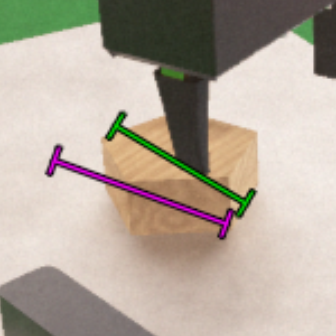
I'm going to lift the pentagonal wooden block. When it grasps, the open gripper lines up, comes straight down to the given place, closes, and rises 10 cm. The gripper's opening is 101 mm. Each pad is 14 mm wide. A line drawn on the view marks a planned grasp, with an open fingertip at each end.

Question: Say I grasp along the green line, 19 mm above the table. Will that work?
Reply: Yes.
